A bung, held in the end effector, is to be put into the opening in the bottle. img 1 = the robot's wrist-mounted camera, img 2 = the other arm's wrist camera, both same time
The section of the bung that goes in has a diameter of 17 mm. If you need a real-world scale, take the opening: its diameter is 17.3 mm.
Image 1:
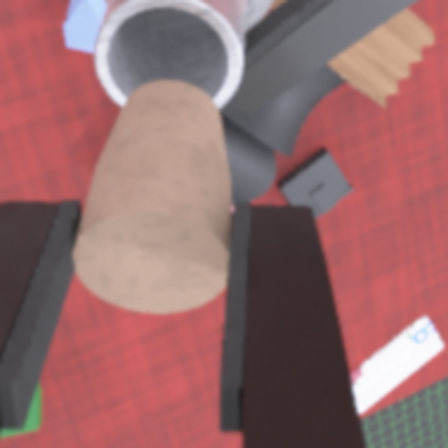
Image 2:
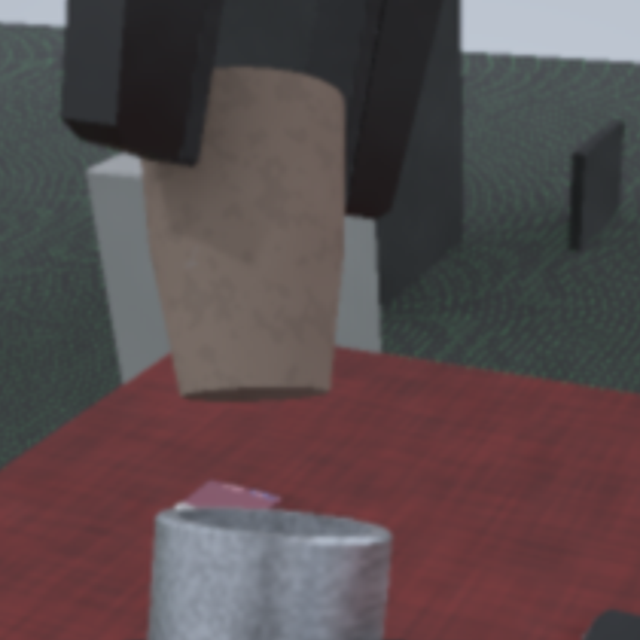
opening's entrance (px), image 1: (167, 62)
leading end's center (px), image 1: (171, 118)
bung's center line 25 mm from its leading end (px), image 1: (152, 264)
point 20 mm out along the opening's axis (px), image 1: (152, 140)
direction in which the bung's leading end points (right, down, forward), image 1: [0.01, -0.68, 0.73]
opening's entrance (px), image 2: (275, 521)
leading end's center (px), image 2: (255, 394)
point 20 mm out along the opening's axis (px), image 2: (293, 293)
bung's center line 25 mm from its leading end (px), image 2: (240, 105)
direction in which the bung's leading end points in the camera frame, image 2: [0.05, 1.00, 0.05]
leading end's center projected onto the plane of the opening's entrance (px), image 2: (246, 519)
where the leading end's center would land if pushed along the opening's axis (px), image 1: (178, 76)
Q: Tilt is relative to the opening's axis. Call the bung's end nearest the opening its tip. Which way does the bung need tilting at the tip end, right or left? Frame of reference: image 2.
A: Left
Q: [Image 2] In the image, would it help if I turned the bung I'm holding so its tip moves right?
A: No
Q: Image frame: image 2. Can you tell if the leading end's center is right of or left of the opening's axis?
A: left
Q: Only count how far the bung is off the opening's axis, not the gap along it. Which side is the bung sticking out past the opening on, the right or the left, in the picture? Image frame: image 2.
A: left
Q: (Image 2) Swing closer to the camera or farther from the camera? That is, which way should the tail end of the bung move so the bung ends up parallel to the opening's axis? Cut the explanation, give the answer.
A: closer
